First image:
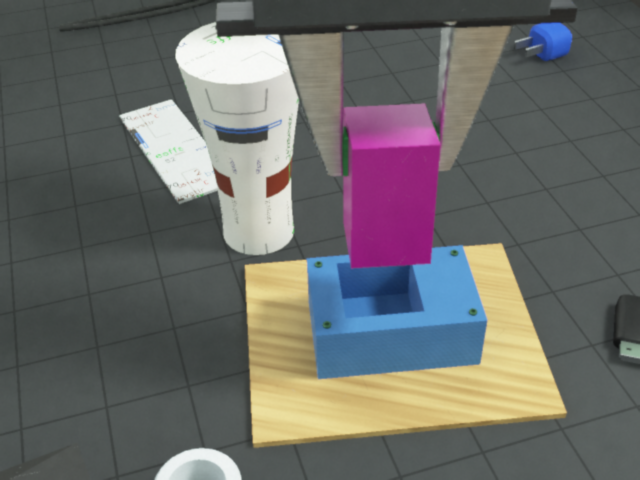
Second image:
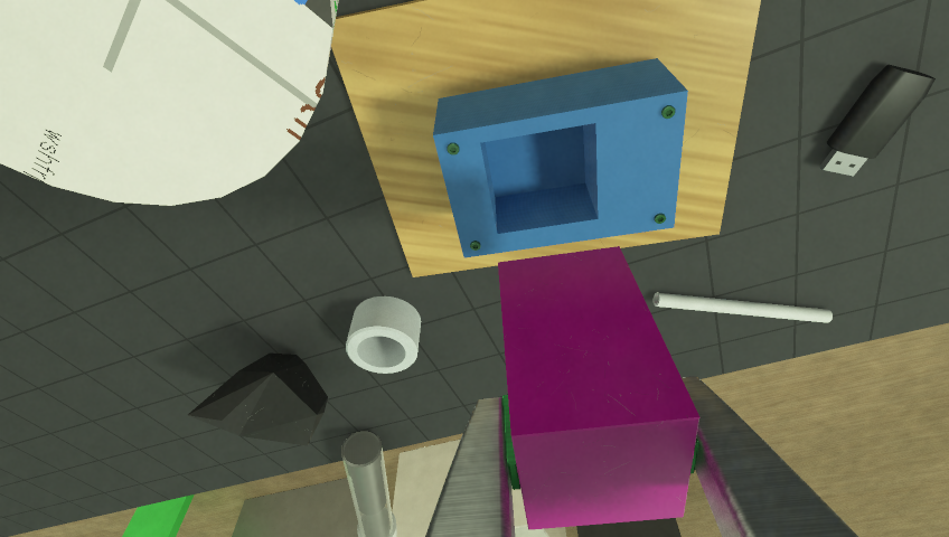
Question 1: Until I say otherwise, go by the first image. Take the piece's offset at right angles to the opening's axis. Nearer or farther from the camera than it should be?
nearer
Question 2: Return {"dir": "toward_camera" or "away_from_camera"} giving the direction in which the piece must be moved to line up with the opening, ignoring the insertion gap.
{"dir": "away_from_camera"}
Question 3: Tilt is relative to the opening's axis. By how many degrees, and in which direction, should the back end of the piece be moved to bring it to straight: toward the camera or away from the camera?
5°, toward the camera
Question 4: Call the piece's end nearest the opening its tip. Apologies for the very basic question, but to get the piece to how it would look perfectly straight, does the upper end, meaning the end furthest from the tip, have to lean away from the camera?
No
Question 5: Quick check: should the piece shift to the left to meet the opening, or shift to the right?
It should shift to the left.
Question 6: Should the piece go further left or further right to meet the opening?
left
